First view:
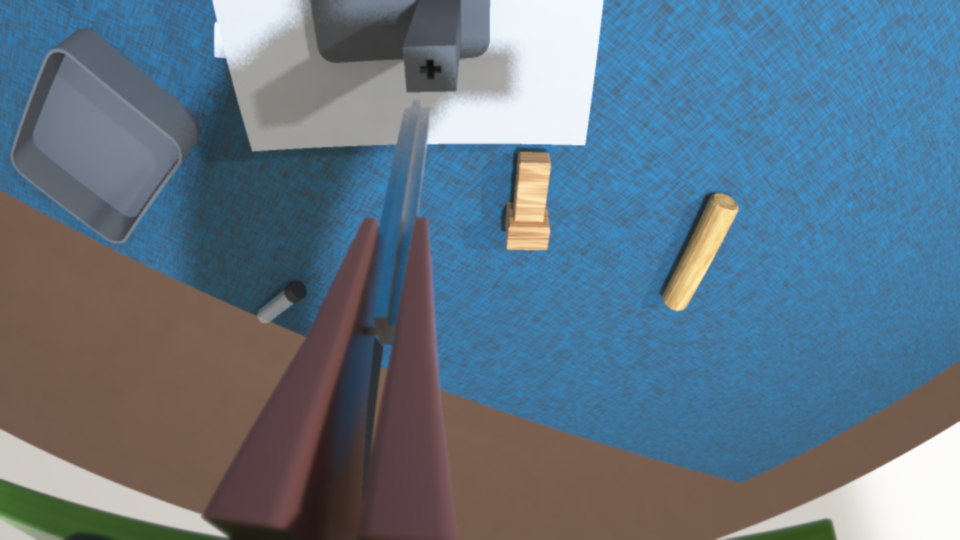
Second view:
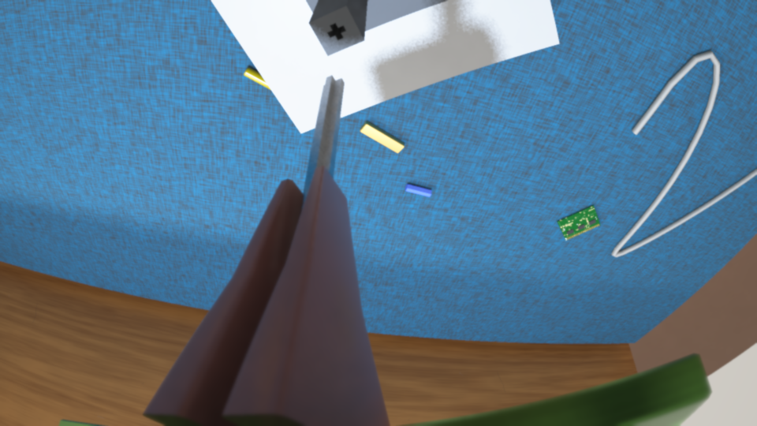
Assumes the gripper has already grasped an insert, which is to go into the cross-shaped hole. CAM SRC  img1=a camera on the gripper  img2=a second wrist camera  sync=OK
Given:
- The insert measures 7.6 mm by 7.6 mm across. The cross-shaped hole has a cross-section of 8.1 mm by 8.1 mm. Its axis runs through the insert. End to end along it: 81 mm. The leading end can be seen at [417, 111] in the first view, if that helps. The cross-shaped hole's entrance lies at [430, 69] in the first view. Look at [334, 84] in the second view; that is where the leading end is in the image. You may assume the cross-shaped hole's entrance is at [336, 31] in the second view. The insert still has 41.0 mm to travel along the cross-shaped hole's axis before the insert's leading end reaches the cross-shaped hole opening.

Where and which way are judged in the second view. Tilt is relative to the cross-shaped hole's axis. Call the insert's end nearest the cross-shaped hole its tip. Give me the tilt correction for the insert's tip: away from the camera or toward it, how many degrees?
Away from the camera, 2°
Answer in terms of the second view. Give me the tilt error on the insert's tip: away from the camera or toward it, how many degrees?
Toward the camera, 2°
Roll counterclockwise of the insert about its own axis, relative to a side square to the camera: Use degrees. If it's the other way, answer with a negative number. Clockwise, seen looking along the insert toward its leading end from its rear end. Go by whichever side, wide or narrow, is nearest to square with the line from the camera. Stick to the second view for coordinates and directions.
36
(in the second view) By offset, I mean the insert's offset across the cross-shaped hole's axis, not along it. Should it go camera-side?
Yes.
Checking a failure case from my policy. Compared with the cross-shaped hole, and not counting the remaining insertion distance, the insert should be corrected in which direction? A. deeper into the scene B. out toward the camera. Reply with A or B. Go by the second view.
B
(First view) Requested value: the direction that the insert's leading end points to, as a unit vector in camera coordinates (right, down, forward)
[-0.02, -0.70, 0.71]
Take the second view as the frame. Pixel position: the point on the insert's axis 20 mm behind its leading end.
[329, 114]
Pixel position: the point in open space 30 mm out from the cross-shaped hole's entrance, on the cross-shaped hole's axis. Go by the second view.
[330, 59]
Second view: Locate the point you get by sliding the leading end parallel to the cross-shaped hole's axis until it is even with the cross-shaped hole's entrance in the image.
[342, 41]
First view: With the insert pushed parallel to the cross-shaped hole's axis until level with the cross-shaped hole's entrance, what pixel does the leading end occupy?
[429, 56]
